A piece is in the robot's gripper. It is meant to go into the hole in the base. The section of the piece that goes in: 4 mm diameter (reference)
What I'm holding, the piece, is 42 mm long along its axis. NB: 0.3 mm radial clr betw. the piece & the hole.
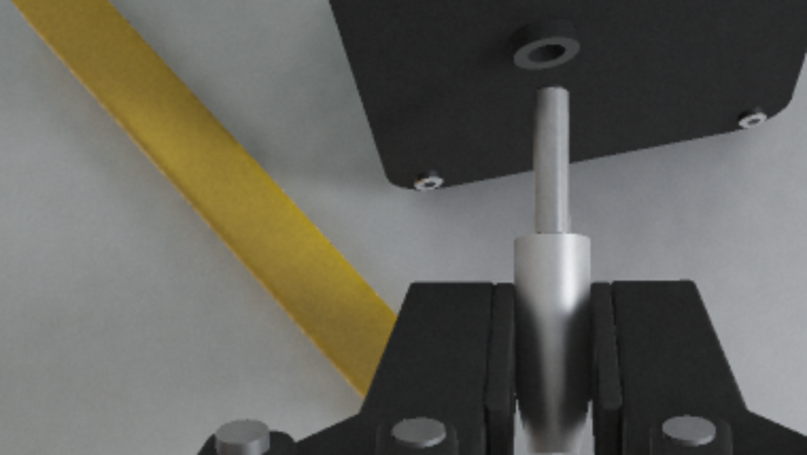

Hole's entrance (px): [546, 53]

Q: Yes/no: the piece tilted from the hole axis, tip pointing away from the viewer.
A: No

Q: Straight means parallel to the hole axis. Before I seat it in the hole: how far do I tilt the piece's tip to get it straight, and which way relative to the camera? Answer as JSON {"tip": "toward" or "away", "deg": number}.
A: {"tip": "away", "deg": 7}
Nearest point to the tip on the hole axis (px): [553, 84]
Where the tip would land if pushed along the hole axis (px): [544, 55]
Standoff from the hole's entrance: 4.1 mm
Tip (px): [551, 87]
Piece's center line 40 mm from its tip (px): [553, 437]
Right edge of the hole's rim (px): [565, 48]

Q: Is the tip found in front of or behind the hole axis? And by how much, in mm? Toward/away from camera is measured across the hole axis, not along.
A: Behind, 0.6 mm

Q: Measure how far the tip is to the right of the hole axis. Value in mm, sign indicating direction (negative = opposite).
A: -0.4
